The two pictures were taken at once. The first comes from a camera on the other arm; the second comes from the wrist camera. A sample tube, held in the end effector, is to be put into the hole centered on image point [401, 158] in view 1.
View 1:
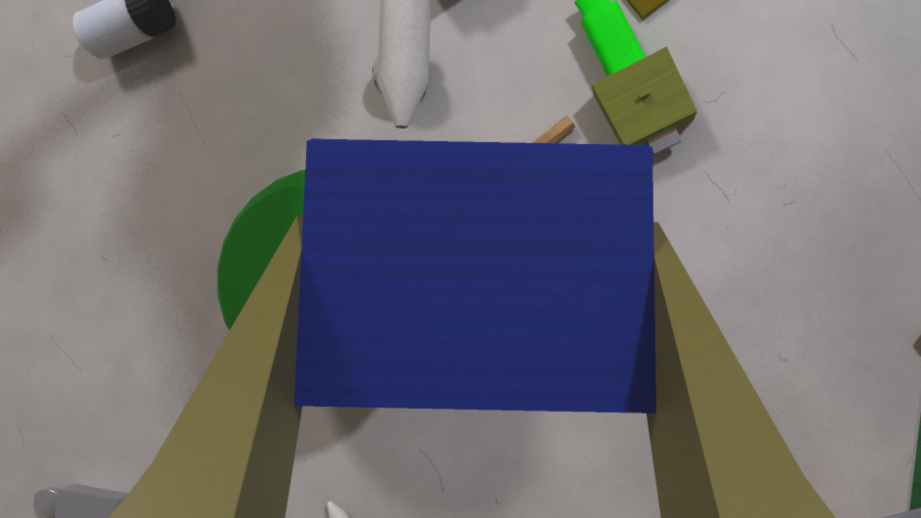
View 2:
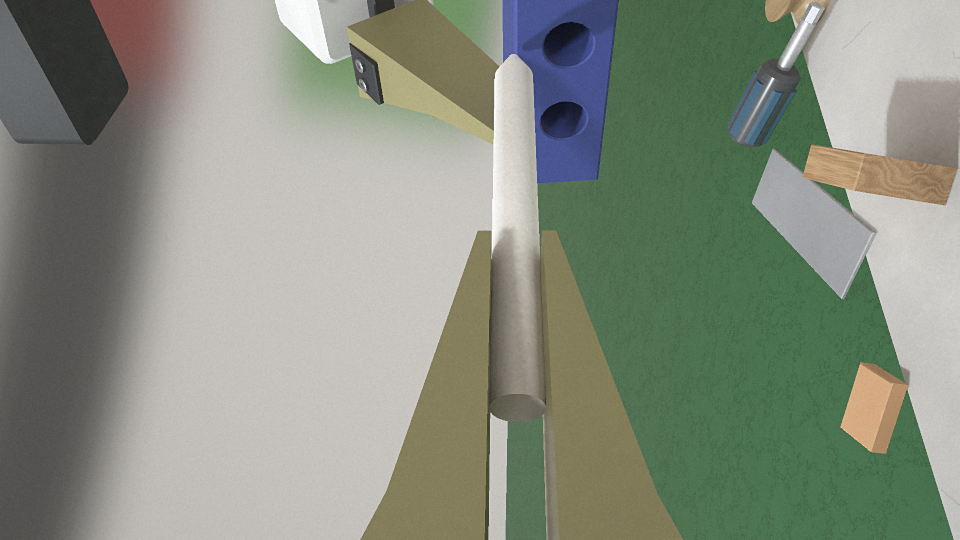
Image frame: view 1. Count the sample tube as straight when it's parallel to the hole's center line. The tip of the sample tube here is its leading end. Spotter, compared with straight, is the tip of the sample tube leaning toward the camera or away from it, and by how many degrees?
Away from the camera, 4.1°
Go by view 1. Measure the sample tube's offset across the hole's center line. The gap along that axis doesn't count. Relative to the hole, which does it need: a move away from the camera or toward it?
away
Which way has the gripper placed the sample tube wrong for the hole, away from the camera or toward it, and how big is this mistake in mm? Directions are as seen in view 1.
Toward the camera, 12.7 mm.
